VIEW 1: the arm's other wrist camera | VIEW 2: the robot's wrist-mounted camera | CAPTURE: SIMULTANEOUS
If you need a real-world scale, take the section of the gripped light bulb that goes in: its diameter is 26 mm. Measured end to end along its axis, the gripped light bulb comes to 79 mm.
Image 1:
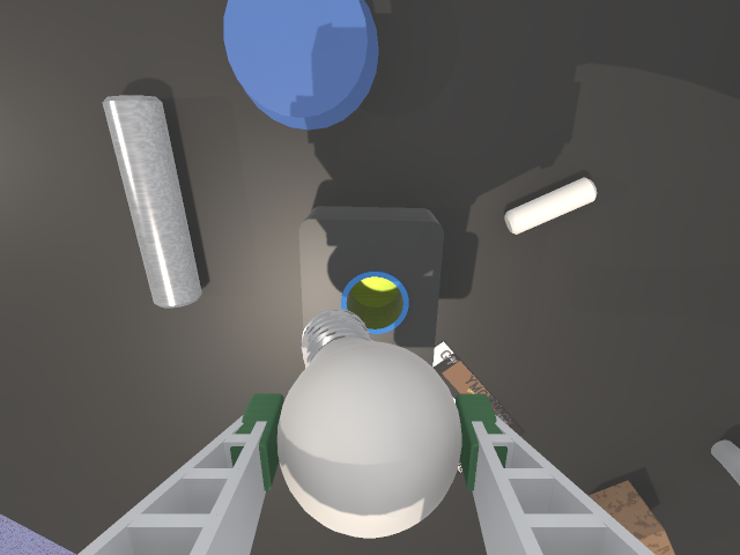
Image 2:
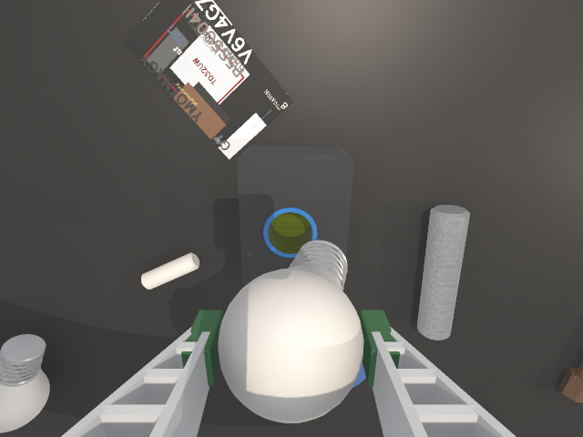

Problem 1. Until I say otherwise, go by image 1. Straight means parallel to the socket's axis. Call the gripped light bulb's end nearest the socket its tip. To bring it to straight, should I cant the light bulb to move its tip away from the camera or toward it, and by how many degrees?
Tip toward the camera, 2°
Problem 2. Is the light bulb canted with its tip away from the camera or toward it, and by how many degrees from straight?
Tip away from the camera, 2°
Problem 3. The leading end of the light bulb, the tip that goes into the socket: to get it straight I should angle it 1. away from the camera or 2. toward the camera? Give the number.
2
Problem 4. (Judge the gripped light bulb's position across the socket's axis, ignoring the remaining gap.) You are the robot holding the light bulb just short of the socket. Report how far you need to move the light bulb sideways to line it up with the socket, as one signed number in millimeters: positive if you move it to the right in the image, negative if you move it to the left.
+15.8 mm
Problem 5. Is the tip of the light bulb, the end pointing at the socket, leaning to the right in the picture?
No
